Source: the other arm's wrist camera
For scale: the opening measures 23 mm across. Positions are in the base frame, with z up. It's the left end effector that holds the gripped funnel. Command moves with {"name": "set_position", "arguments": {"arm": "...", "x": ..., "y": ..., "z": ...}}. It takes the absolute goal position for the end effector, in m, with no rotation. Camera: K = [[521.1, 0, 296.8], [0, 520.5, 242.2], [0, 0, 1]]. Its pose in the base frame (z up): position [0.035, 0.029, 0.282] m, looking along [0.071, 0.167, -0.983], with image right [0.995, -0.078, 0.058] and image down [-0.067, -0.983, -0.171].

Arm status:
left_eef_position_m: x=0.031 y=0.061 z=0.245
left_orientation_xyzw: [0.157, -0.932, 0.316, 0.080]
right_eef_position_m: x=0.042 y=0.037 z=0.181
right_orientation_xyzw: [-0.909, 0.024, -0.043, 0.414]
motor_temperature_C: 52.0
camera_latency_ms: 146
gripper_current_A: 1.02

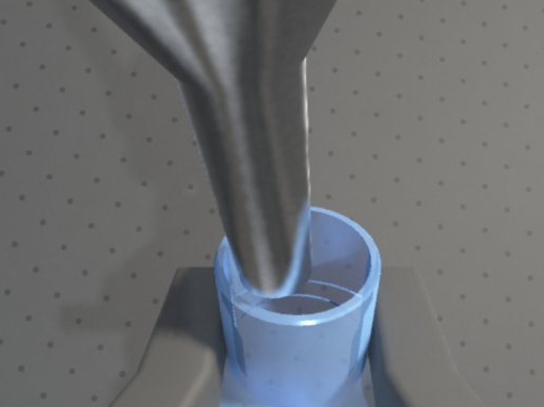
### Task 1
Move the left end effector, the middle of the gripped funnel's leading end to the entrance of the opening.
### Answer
{"name": "set_position", "arguments": {"arm": "left", "x": 0.035, "y": 0.063, "z": 0.240}}
